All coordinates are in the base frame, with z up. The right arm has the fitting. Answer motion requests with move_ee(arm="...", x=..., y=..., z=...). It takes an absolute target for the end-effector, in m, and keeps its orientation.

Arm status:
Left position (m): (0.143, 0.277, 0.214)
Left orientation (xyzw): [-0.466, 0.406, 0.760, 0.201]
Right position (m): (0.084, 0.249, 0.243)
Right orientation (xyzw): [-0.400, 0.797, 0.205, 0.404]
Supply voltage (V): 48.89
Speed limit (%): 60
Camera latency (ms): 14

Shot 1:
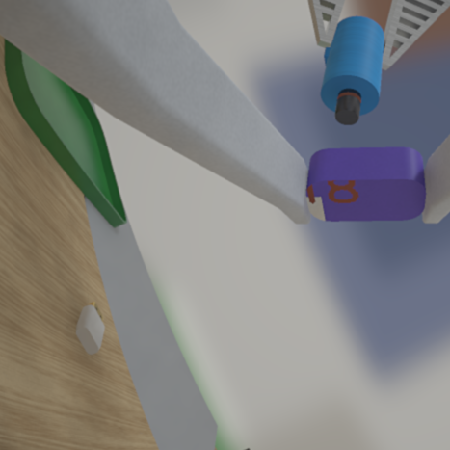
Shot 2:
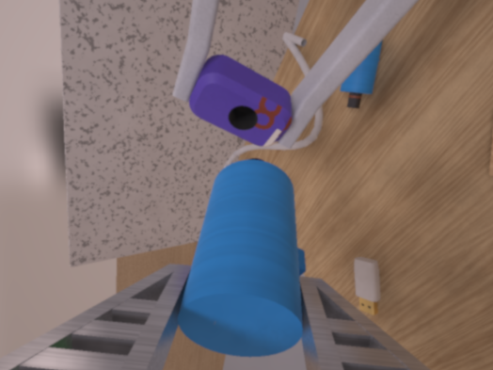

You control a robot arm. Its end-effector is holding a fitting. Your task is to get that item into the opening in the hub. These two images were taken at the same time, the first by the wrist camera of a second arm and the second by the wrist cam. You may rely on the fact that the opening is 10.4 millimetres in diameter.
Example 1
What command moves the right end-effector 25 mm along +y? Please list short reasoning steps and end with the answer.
Now at (0.084, 0.249, 0.243)
Move by (0.000, 0.025, 0.000)
x: 0.084 + 0.000 = 0.084
y: 0.249 + 0.025 = 0.274
z: 0.243 + 0.000 = 0.243
Answer: move_ee(arm="right", x=0.084, y=0.274, z=0.243)
